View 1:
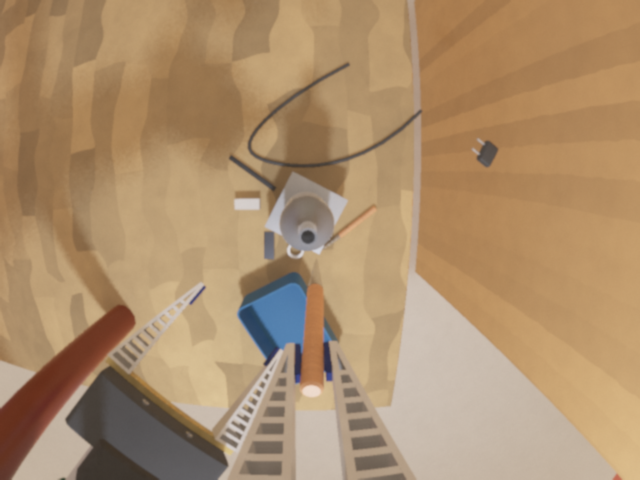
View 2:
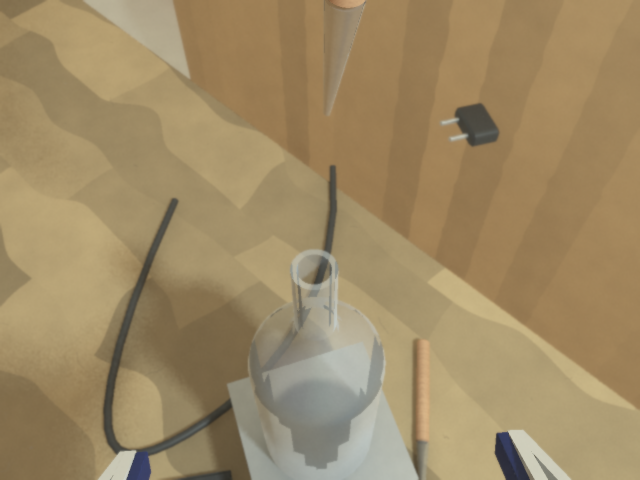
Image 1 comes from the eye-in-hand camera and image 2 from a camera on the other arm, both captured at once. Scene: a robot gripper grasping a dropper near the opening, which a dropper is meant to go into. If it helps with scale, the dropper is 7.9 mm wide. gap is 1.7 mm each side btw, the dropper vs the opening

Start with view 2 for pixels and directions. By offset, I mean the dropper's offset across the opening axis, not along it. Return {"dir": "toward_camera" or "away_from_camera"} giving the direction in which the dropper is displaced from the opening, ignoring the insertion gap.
{"dir": "away_from_camera"}

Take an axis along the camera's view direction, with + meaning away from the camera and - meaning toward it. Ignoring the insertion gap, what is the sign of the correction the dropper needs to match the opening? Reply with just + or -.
-

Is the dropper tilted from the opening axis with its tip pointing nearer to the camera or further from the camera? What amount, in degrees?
further, 10 deg
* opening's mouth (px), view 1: [307, 237]
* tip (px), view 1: [316, 259]
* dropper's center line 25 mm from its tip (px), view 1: [315, 280]
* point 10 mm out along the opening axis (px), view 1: [308, 239]
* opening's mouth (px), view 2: [314, 269]
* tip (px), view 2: [326, 113]
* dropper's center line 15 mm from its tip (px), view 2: [333, 69]
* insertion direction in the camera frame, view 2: [0.01, 0.57, 0.82]
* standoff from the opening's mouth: 64.2 mm
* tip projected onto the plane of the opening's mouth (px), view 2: [326, 263]
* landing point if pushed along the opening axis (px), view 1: [313, 238]

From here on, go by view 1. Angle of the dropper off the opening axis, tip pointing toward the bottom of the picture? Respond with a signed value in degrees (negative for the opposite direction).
-10
